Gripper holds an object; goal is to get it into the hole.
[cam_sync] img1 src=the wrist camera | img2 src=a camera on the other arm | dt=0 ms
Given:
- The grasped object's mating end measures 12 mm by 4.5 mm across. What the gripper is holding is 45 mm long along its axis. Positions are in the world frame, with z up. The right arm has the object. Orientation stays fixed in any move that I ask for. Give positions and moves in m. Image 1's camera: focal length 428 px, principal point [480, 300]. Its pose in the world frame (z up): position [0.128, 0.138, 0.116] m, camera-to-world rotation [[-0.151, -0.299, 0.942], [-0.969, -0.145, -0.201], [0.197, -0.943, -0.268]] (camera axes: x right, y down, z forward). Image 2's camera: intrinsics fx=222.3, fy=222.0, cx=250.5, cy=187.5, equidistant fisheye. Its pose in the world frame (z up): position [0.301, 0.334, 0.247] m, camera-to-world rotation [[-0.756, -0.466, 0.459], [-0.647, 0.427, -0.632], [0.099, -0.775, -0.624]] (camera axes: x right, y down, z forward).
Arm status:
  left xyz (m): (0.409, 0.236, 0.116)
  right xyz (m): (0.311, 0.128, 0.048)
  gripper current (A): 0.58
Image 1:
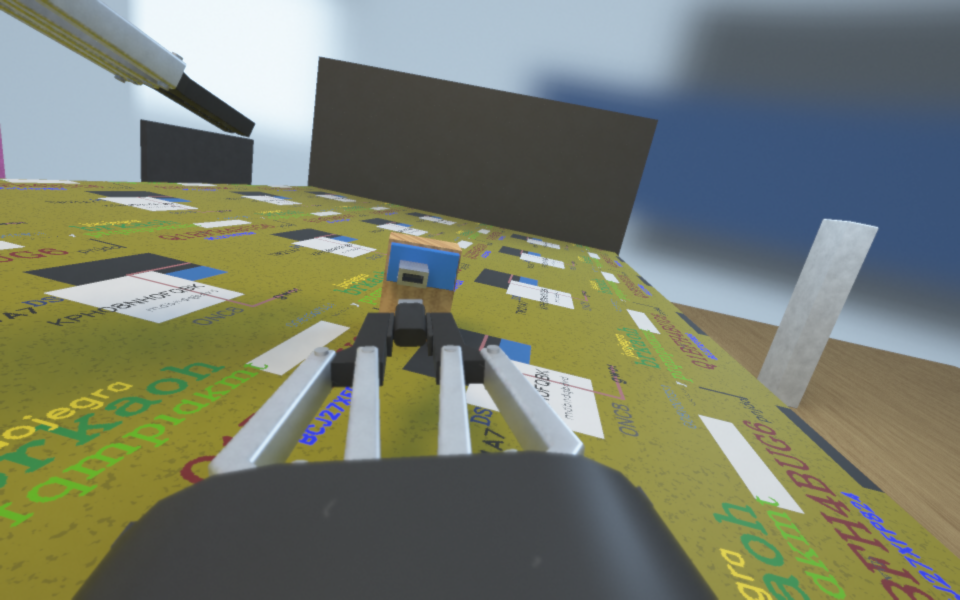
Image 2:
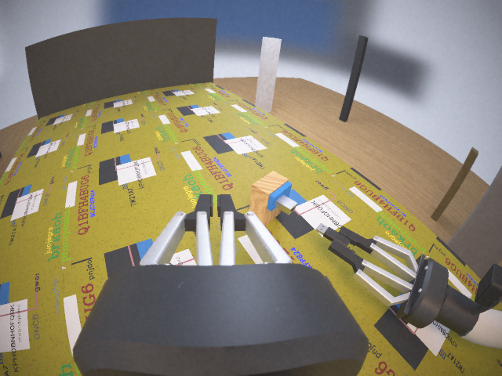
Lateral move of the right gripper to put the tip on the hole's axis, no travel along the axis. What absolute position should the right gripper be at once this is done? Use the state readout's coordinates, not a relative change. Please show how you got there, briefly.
Now at (0.311, 0.128, 0.048)
Move by (0.000, -0.001, 0.003)
x: 0.311 + 0.000 = 0.311
y: 0.128 - 0.001 = 0.127
z: 0.048 + 0.003 = 0.051
Answer: (0.311, 0.127, 0.051)
